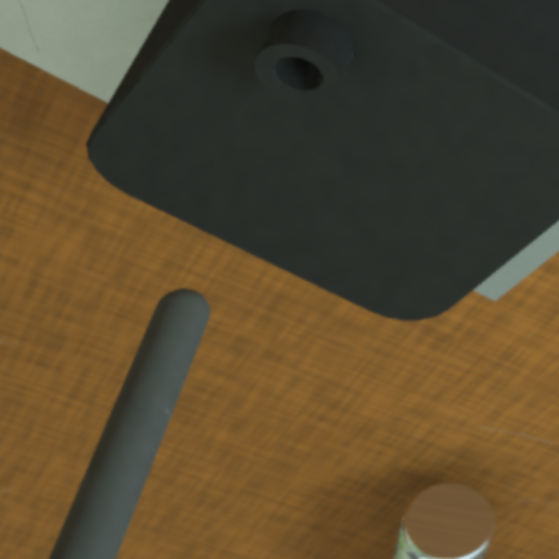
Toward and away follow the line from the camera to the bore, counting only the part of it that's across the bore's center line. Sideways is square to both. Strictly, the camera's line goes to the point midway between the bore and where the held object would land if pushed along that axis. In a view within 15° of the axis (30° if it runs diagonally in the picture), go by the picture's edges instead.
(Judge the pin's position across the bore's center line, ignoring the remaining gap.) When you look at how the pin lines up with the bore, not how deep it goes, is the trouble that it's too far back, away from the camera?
No

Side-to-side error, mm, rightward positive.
-1 mm

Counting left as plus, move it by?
-1 mm

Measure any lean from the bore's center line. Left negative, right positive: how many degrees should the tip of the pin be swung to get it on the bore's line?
2°

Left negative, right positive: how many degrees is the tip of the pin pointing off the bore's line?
-2°
